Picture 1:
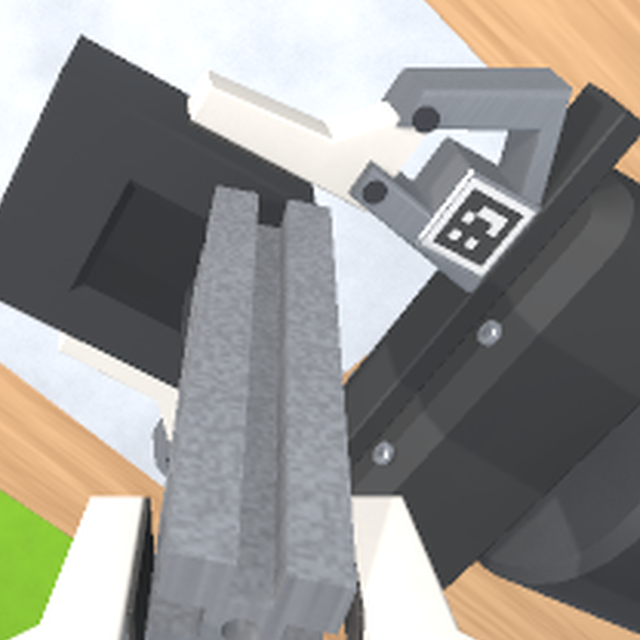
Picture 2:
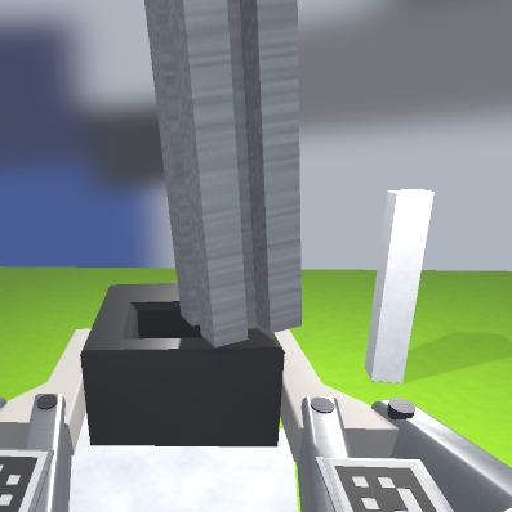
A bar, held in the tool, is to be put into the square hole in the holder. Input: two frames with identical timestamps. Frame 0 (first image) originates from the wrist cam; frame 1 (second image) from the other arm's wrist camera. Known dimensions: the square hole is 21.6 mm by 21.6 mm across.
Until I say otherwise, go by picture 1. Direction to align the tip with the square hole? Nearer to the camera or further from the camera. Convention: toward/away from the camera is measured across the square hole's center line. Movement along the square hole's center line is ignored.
further
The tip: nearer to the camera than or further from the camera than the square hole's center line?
nearer
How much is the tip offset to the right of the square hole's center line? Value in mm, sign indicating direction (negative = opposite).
+18.4
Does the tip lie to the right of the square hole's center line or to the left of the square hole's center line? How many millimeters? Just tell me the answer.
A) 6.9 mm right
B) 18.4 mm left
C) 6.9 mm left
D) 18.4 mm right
D
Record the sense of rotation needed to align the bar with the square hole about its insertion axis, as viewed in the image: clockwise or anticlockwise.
clockwise
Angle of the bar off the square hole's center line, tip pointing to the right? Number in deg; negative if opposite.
+2
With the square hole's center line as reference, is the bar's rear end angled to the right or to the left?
left
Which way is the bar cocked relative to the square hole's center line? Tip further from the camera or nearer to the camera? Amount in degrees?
5° nearer
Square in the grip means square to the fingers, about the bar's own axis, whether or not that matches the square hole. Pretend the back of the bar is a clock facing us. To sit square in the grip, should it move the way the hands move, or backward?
It should move backward, 13°.
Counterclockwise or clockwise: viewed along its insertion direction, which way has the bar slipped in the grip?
It has slipped clockwise in the grip.
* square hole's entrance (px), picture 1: (158, 268)
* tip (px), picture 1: (260, 247)
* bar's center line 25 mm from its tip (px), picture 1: (256, 322)
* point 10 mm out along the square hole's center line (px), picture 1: (155, 292)
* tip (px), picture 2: (236, 320)
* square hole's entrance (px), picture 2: (173, 317)
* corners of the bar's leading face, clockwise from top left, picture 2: (181, 315), (254, 299), (301, 325), (215, 347)
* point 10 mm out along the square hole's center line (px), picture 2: (172, 282)
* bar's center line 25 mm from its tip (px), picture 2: (229, 212)
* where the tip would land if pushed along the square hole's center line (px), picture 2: (236, 337)
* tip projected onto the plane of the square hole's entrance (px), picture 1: (259, 238)
